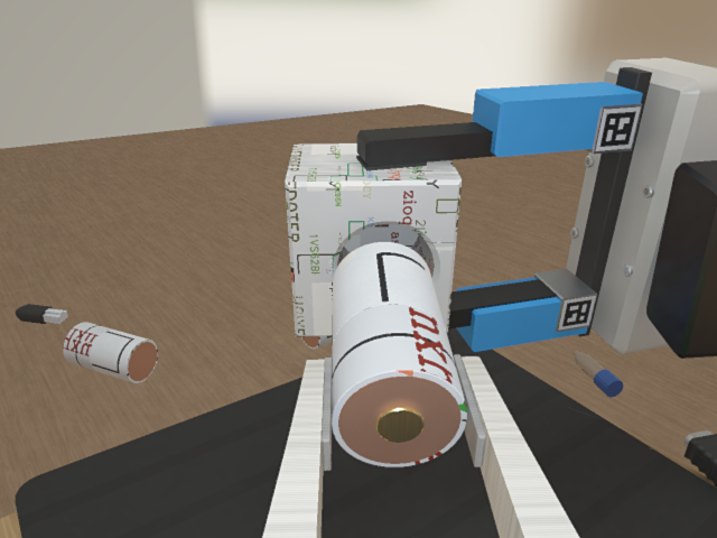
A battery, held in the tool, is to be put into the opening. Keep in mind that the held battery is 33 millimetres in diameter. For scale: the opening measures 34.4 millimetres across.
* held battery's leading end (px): (381, 284)
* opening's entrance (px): (385, 271)
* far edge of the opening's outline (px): (391, 311)
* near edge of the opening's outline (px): (379, 227)
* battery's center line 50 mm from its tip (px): (395, 390)
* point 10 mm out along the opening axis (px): (388, 285)
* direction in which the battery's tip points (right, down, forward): [-0.03, -0.52, 0.85]

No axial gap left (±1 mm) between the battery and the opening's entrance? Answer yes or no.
no
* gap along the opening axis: 10.4 mm
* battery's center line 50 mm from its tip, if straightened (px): (395, 383)
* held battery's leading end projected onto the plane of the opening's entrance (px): (379, 269)

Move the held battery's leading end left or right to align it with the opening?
right

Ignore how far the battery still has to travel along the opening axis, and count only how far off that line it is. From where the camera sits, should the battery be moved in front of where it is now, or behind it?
behind

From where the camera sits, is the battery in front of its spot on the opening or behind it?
in front

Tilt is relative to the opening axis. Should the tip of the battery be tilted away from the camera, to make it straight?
Yes

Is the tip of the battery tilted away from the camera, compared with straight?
No
